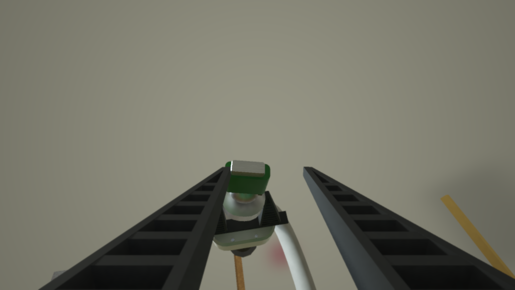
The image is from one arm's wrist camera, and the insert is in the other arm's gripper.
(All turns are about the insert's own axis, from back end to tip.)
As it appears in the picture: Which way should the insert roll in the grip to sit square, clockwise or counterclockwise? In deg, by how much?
11 degrees counterclockwise
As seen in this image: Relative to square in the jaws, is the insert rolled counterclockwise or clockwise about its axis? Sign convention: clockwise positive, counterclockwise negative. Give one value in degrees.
11
